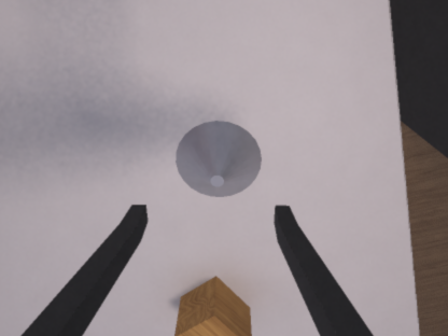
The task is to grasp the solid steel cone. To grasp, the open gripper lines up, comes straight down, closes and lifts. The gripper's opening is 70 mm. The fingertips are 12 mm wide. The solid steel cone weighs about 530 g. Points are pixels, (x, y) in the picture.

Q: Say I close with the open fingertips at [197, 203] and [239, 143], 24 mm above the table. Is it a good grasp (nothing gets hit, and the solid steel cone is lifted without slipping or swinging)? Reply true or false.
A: false
